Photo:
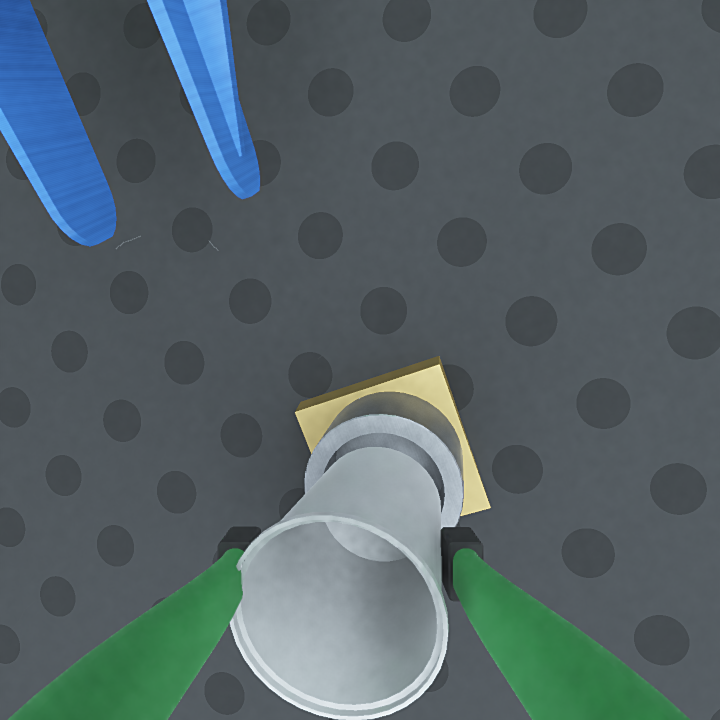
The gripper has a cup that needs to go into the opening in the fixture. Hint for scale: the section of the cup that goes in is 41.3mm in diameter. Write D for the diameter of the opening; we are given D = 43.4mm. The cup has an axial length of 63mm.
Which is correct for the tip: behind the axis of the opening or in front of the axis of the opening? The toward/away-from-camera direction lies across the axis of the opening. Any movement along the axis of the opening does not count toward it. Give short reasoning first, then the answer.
Tip at [378, 505], opening at [382, 491]
Gap along the axis ≈ 9.7 mm
Pushed straight in, it lands at [382, 493]
Its miss has a component of 1.6 px away from the viewer
Scale that way ≈ 2.64 px/mm
Offset = 1.6 / 2.64 = 0.6 mm
Final answer: behind
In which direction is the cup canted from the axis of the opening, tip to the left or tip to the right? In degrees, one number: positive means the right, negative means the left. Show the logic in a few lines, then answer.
Tip at [378, 505]
50 mm back along its center line: [346, 589]
If it were straight, that would be at [353, 592]
The difference has a component of 7.9 px to the left
At about 3.97 px/mm, that's 7.9 / 3.97 = 2.0 mm
Its tail end leans asin(2.0 / 50) = 2° that way, so its tip points to the right
Final answer: 2
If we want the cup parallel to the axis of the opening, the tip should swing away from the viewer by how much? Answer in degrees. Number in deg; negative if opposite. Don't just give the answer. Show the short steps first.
If it were straight, the cup would be seen about 26° from end-on
It's seen about 26° from end-on
Its tail end leans 26 - 26 = 0°
Final answer: 0
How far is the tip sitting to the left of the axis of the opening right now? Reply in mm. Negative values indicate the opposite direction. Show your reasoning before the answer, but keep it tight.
Tip at [378, 505], opening at [382, 491]
Gap along the axis ≈ 9.7 mm
Pushed straight in, it lands at [382, 493]
Its miss has a component of 0.5 px to the right
Scale that way ≈ 2.87 px/mm
Offset = 0.5 / 2.87 = 0.2 mm
Final answer: -0.2
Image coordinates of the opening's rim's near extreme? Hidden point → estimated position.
[398, 435]
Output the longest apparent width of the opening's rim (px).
124
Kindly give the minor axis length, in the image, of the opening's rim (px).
113
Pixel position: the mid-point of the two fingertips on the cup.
[350, 553]
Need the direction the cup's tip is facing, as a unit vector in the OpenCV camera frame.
[0.20, -0.19, 0.96]
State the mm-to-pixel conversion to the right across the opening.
2.9
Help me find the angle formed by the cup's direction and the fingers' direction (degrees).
16
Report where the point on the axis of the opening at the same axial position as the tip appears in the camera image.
[378, 503]
